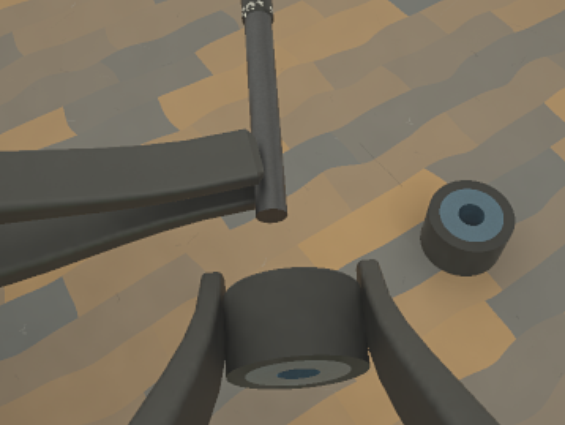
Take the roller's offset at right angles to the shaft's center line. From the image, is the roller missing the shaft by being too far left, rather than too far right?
No

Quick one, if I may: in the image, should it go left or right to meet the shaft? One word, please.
left

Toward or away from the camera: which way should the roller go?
Away from the camera

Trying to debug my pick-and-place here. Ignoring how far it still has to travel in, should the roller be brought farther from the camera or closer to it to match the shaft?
Farther

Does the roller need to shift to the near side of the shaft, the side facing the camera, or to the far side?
far
